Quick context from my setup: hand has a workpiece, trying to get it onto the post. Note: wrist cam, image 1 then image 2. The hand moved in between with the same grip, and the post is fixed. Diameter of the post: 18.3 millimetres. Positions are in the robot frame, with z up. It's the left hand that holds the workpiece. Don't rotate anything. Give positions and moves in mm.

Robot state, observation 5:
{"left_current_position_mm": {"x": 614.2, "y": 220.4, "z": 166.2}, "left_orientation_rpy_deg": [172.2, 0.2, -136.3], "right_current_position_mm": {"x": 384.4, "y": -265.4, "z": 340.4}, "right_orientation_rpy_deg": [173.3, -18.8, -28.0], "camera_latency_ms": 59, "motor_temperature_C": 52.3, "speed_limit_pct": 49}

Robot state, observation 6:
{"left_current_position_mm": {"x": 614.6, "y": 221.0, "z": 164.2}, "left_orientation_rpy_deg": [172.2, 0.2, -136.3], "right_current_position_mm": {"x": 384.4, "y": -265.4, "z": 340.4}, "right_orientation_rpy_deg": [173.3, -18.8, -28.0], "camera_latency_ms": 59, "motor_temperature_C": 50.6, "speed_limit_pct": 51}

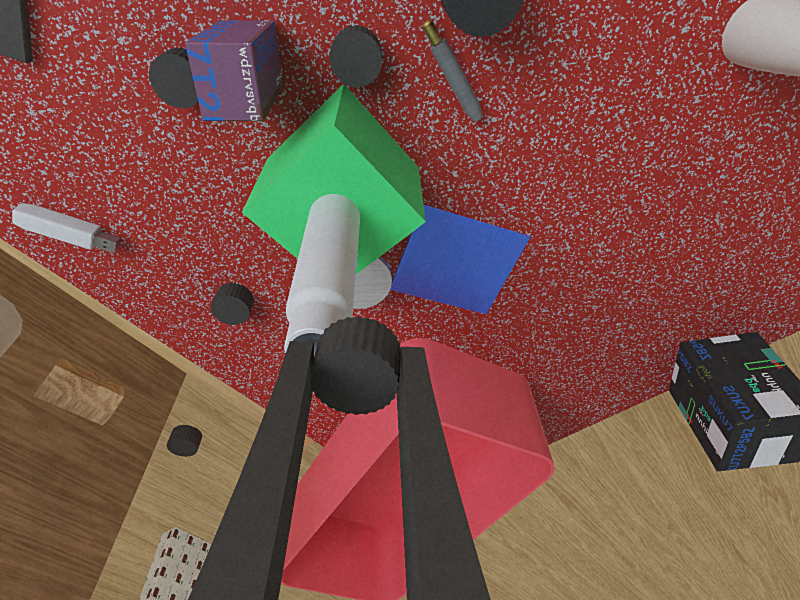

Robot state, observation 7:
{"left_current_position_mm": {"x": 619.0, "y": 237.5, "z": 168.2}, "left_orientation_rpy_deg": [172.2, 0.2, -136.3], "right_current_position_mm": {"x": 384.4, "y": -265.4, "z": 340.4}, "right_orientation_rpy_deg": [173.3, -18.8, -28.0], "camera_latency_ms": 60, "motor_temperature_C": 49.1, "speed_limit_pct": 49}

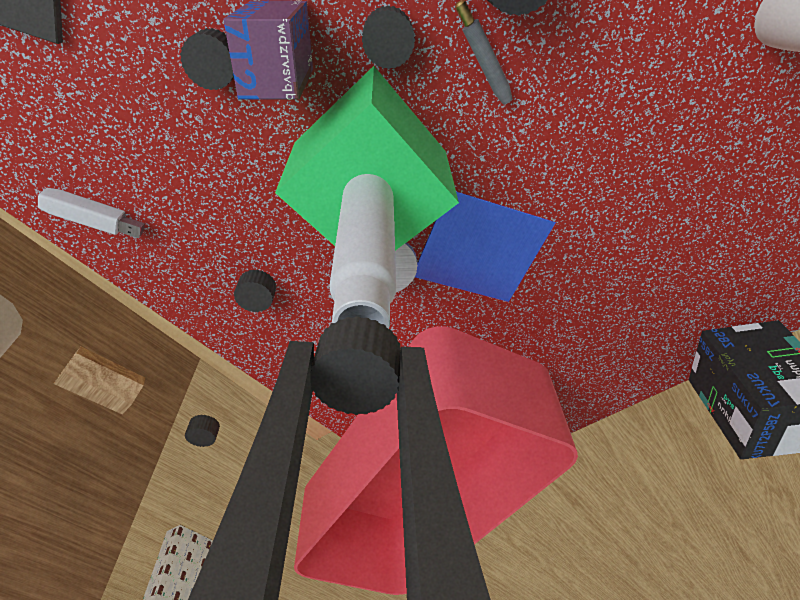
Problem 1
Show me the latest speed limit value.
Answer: 49%
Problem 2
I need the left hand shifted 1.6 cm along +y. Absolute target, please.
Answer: {"x": 619.0, "y": 253.5, "z": 168.2}
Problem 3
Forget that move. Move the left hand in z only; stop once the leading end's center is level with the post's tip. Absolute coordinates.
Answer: {"x": 619.0, "y": 237.5, "z": 156.0}
